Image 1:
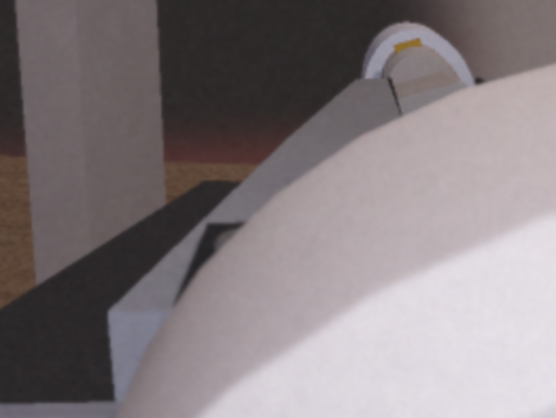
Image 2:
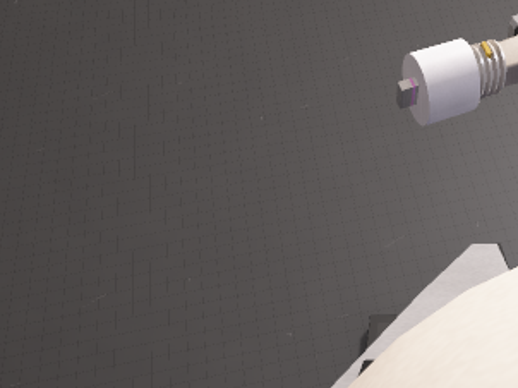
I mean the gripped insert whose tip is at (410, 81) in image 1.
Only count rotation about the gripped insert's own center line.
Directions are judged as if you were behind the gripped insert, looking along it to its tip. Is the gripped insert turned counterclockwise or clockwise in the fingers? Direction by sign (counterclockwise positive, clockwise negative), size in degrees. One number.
15
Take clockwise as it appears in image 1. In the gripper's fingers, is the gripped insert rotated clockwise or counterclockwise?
Counterclockwise
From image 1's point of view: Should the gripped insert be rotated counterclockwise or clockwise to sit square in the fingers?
Clockwise
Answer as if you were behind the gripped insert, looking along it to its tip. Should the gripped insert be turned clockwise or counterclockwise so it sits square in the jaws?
Clockwise
